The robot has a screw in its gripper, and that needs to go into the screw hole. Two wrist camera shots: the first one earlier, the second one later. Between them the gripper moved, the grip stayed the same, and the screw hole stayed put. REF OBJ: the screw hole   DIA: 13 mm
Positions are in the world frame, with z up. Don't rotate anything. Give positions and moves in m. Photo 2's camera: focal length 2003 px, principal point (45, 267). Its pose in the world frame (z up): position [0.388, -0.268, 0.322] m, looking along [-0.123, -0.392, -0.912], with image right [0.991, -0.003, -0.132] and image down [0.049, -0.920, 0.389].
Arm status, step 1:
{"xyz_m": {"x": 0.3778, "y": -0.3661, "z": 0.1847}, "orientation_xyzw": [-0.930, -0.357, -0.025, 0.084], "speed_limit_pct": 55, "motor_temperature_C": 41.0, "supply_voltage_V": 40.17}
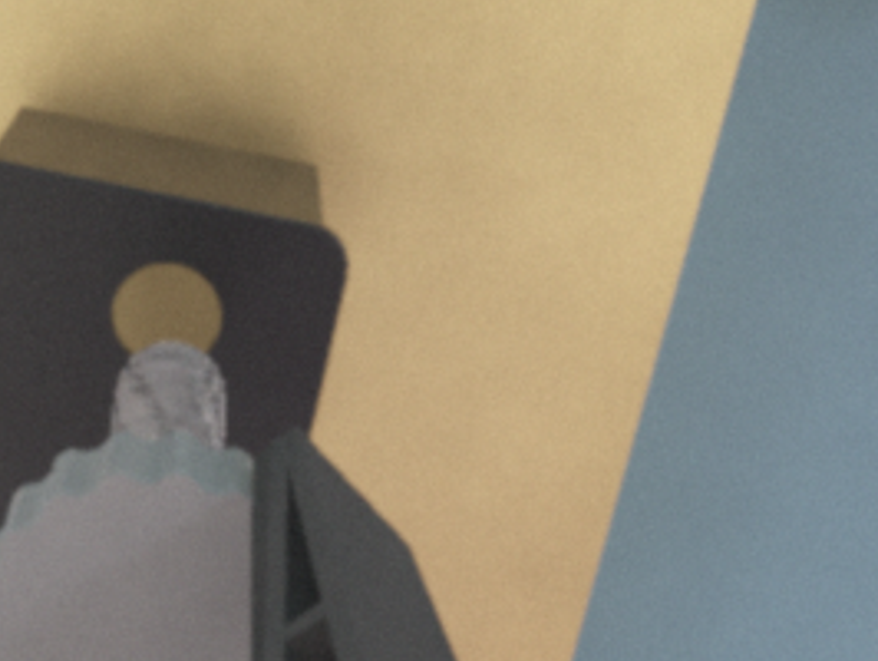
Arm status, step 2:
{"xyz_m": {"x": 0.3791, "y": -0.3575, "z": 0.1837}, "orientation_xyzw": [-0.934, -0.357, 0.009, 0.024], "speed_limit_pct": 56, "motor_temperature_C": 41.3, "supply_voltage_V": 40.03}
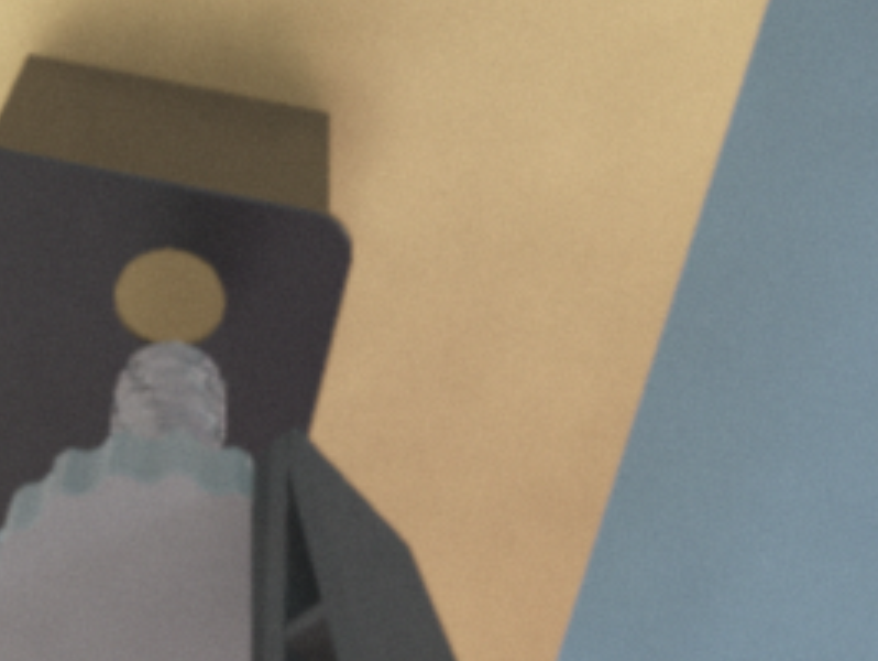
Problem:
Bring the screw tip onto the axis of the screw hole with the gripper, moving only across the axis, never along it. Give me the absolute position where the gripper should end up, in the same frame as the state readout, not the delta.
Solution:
{"x": 0.3777, "y": -0.3536, "z": 0.1837}
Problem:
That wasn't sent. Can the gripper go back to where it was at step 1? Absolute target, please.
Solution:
{"x": 0.3778, "y": -0.3661, "z": 0.1847}
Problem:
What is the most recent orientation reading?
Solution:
[-0.934, -0.357, 0.009, 0.024]
